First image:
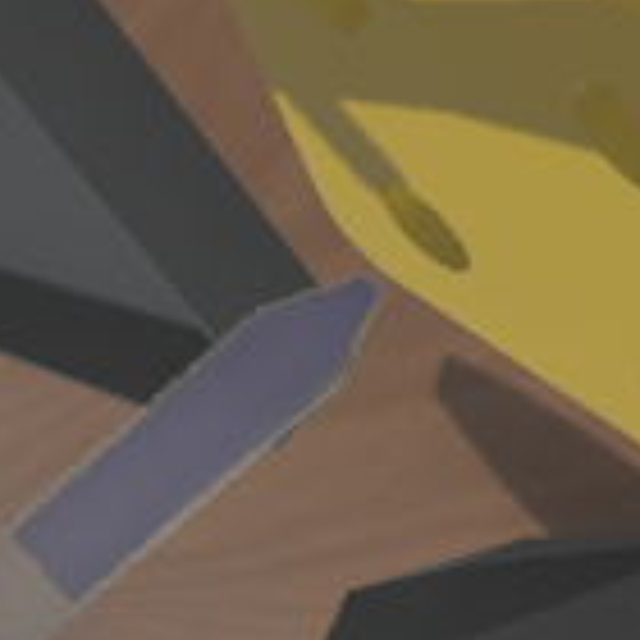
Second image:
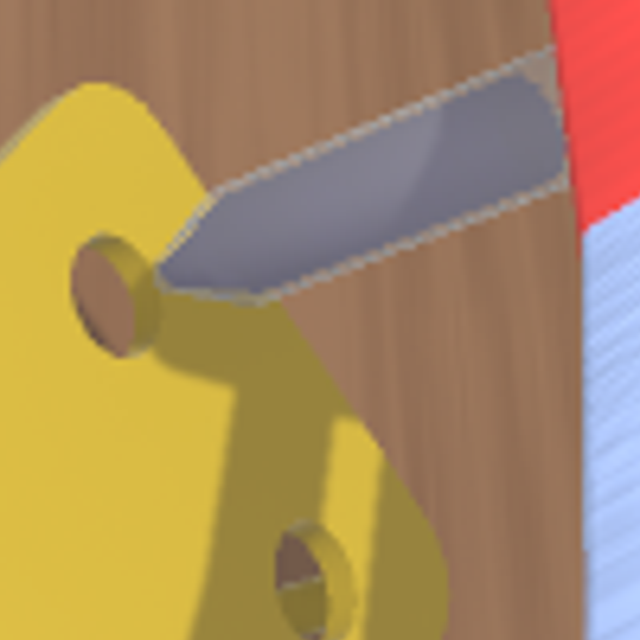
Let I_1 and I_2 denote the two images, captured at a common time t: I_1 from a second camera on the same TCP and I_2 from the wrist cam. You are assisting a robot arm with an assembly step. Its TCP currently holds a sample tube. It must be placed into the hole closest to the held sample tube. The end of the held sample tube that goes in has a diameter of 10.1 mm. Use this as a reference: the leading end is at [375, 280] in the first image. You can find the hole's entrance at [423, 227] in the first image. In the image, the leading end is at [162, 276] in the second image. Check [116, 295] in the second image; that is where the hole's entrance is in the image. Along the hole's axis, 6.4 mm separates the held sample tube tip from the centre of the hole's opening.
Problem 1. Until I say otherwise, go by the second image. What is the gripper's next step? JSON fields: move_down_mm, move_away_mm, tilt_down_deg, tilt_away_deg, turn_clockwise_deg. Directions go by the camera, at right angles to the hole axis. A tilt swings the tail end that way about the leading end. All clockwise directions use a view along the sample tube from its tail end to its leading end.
{"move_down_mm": 0.1, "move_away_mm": 0.8, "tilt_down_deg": 0, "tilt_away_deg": 0, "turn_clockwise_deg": 0}
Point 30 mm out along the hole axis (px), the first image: [168, 447]
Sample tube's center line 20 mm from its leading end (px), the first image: [205, 427]
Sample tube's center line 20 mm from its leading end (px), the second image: [338, 205]
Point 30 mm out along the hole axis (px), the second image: [378, 190]
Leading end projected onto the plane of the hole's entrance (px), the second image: [110, 297]
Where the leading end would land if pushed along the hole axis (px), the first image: [430, 233]
